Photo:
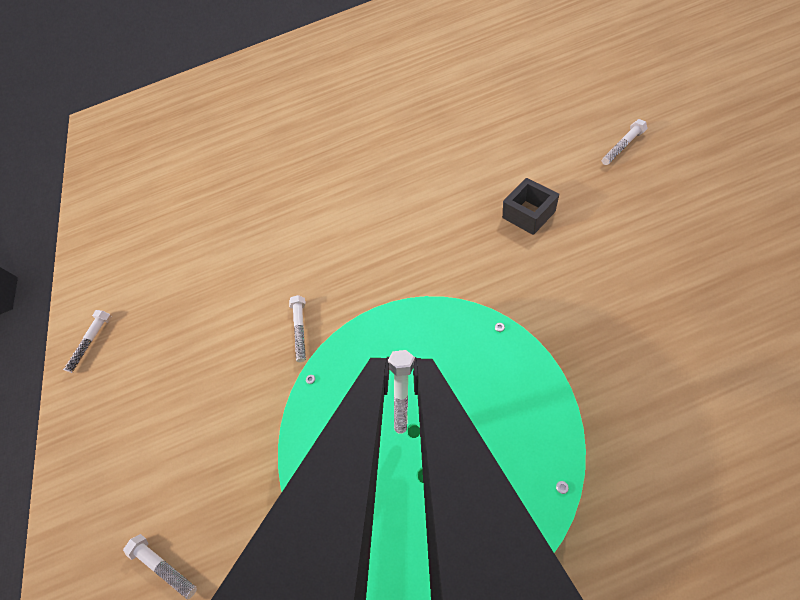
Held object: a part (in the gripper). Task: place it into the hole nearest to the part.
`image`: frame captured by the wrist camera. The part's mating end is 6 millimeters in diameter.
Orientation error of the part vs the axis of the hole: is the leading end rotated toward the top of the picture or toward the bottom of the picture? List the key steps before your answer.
Leading end at [400, 428]
30 mm back along its center line: [401, 382]
If it were straight, that would be at [388, 410]
The difference has a component of 29.6 px toward the top of the picture
At about 2.45 px/mm, that's 29.6 / 2.45 = 12.1 mm
Its top leans asin(12.1 / 30) = 24° that way, so its leading end points toward the bottom of the picture
Answer: down
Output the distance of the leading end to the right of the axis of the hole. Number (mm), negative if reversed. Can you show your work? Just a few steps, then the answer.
Leading end at [400, 428], hole at [413, 430]
Gap along the axis ≈ 9.7 mm
Pushed straight in, it lands at [403, 433]
Its miss has a component of 9.8 px to the left
Scale that way ≈ 2.1 px/mm
Offset = 9.8 / 2.1 = 4.7 mm
Answer: -4.7
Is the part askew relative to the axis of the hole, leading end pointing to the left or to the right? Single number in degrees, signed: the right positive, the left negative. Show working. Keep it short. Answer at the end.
Leading end at [400, 428]
30 mm back along its center line: [401, 382]
If it were straight, that would be at [388, 410]
The difference has a component of 11.6 px to the right
At about 2.47 px/mm, that's 11.6 / 2.47 = 4.7 mm
Its top leans asin(4.7 / 30) = 9° that way, so its leading end points to the left
Answer: -9
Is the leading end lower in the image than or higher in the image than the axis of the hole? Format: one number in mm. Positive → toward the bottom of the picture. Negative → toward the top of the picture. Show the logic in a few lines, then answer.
Leading end at [400, 428], hole at [413, 430]
Gap along the axis ≈ 9.7 mm
Pushed straight in, it lands at [403, 433]
Its miss has a component of 1.9 px toward the bottom of the picture
Scale that way ≈ 2.17 px/mm
Offset = 1.9 / 2.17 = 0.9 mm
Answer: 0.9
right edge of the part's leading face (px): [407, 428]
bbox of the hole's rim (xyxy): [407, 424, 420, 437]
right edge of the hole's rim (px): [420, 430]
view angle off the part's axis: 37°
